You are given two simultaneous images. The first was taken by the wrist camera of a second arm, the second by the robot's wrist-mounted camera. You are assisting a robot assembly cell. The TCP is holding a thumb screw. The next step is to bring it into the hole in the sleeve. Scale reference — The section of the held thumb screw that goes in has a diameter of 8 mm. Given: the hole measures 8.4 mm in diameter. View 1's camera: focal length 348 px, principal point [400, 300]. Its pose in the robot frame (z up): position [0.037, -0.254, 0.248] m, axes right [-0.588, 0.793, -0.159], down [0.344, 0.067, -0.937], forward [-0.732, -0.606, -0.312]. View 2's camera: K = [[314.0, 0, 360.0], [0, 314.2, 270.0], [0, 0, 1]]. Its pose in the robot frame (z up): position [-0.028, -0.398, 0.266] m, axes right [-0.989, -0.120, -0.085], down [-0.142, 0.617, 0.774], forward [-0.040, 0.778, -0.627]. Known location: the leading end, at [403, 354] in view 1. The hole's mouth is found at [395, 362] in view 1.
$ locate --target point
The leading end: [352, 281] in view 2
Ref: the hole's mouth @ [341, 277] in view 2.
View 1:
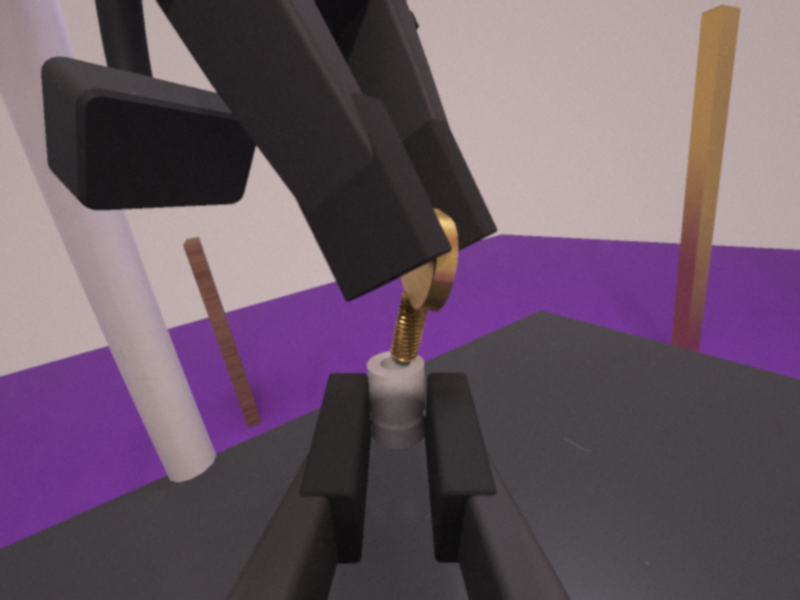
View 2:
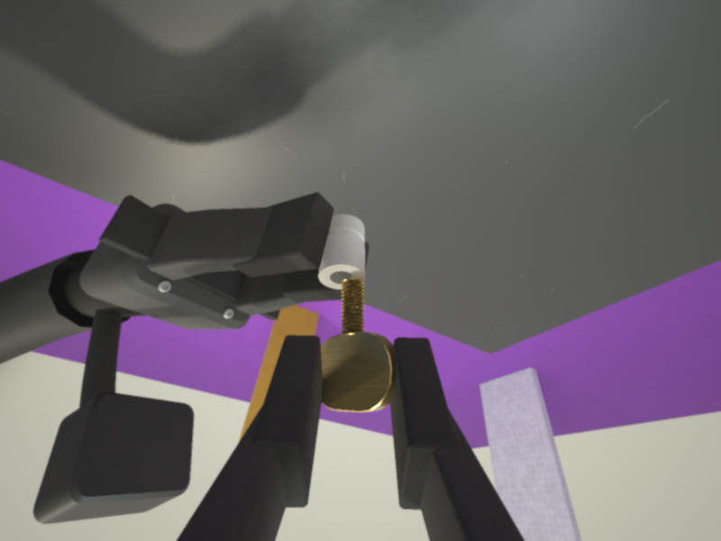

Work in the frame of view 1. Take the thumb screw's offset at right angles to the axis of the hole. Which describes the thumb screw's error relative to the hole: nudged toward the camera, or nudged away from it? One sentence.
It's nudged away from the camera.
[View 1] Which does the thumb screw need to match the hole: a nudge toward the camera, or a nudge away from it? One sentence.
It needs a nudge toward the camera.
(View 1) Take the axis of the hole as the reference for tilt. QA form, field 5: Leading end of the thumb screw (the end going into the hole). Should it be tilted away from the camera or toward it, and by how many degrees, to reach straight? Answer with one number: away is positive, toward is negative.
-7°
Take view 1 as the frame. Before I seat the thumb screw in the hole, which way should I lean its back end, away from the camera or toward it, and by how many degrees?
Away from the camera, by 7 degrees.
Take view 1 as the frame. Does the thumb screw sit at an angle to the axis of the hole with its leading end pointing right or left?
Left
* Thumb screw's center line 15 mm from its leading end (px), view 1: [413, 307]
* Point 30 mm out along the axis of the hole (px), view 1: [390, 255]
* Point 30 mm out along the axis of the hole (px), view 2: [338, 365]
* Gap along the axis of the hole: 1.0 mm
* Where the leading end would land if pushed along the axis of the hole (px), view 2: [352, 278]
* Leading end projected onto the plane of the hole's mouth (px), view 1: [403, 357]
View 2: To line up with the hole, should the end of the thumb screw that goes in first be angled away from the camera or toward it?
away
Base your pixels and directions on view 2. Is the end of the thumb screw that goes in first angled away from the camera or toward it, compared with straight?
toward
